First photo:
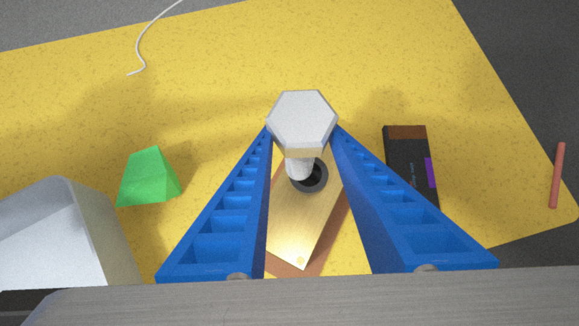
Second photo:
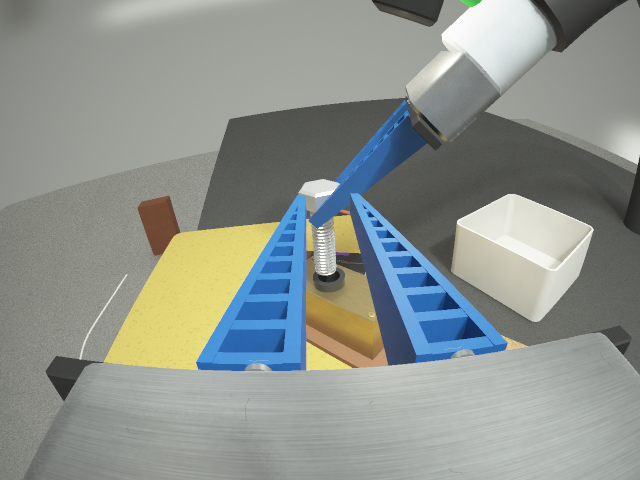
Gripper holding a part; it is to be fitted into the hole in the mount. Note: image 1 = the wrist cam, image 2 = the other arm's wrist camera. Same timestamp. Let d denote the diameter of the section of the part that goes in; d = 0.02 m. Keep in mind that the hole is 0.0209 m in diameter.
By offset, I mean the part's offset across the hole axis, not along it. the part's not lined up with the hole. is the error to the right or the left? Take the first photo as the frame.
to the left
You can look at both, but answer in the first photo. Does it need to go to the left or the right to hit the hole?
right
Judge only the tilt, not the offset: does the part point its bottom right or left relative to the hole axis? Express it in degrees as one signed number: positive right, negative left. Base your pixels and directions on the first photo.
0
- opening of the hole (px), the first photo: (308, 173)
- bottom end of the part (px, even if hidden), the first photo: (298, 168)
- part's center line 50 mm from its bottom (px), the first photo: (300, 142)
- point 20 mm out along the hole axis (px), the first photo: (309, 165)
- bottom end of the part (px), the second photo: (325, 269)
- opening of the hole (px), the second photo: (328, 275)
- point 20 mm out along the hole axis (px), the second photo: (327, 258)
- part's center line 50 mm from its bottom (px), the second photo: (322, 221)
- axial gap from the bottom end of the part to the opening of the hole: 12.8 mm
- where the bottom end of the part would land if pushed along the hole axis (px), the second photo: (326, 280)
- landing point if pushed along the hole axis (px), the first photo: (298, 173)
